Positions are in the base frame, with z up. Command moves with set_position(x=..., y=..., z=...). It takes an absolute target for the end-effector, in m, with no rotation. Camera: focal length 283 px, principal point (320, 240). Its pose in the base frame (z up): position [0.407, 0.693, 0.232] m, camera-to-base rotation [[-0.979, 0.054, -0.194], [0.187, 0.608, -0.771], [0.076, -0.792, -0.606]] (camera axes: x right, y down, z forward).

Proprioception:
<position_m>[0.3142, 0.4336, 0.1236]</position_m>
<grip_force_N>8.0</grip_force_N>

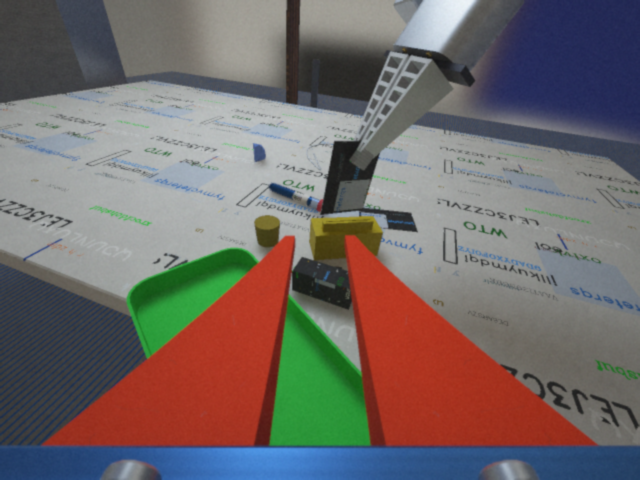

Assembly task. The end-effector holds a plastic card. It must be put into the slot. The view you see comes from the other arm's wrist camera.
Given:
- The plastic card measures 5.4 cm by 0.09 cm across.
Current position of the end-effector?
[0.3142, 0.4336, 0.1236]
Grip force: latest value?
8.0 N
